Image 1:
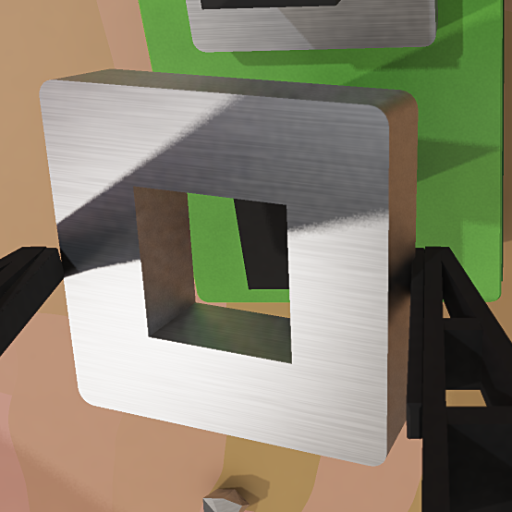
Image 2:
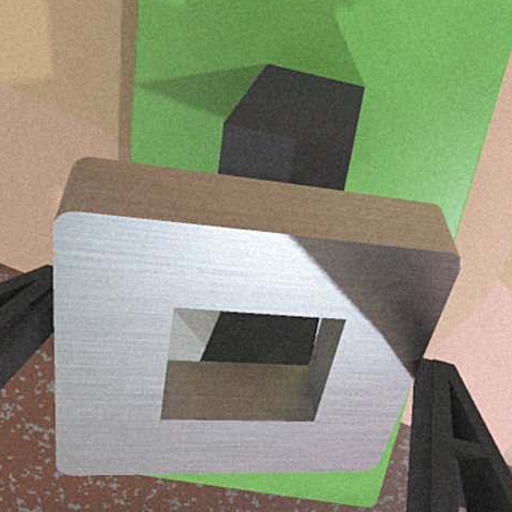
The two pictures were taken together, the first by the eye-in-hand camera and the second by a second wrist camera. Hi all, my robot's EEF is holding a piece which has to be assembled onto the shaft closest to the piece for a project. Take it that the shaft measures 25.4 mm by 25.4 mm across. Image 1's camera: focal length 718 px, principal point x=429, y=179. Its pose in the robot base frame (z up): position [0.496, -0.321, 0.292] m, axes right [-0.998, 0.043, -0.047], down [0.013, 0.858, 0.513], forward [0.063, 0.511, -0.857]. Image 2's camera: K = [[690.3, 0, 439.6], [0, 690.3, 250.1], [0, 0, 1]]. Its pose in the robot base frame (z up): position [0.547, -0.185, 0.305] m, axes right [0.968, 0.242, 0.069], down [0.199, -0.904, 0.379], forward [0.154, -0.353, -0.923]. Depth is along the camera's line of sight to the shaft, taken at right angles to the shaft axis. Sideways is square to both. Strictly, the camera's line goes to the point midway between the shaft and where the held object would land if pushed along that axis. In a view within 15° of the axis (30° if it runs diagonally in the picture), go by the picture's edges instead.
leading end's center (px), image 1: x=256, y=244
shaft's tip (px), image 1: x=298, y=239
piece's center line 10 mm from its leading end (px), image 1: x=225, y=266
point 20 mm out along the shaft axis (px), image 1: x=275, y=290
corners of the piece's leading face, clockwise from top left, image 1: x=98, y=67, x=419, y=90, x=412, y=419, x=130, y=363
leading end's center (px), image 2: x=249, y=313
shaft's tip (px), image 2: x=279, y=195
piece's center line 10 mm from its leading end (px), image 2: x=250, y=353
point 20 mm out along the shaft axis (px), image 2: x=261, y=240
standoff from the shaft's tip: 24.9 mm
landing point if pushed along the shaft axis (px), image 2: x=273, y=248
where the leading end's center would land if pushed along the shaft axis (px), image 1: x=289, y=185

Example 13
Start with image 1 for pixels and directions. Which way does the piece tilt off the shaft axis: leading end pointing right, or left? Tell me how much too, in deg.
15° right

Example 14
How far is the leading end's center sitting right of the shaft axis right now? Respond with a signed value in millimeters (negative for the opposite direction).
-6.7

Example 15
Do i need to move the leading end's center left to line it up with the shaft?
no

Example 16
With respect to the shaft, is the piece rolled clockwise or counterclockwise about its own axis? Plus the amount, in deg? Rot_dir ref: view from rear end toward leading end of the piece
2° clockwise

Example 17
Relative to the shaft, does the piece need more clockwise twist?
No.

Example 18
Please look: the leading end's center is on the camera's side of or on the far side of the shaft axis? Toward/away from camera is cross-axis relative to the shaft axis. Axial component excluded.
camera's side

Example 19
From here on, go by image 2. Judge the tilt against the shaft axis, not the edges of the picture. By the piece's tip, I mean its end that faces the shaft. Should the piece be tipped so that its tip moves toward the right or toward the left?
Its tip should move toward the right.

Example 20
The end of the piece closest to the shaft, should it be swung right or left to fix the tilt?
It should be swung right.

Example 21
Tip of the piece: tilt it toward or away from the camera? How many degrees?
Away, 6°

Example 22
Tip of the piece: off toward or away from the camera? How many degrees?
Toward, 6°
